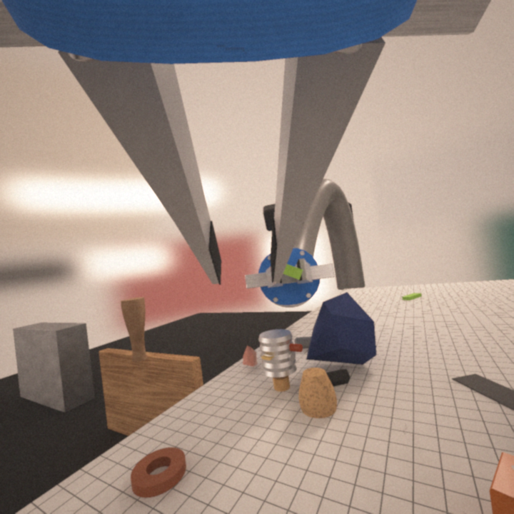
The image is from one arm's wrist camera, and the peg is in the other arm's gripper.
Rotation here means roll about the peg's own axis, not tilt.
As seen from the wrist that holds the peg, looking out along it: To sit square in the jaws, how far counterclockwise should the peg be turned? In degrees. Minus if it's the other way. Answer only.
-28
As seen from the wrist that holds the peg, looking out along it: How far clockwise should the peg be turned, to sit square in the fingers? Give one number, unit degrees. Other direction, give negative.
28
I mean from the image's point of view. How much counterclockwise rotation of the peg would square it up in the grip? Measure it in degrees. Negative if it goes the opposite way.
28
